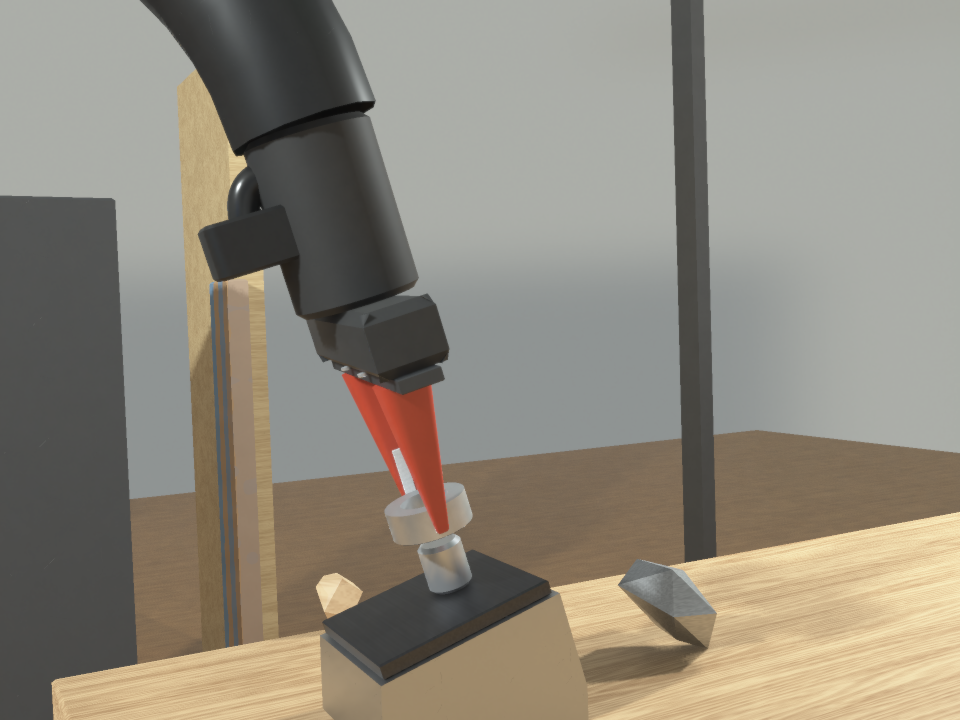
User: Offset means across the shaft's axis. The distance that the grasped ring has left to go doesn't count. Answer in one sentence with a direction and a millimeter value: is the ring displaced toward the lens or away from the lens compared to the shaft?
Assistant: It is displaced 15.5 mm toward the lens.
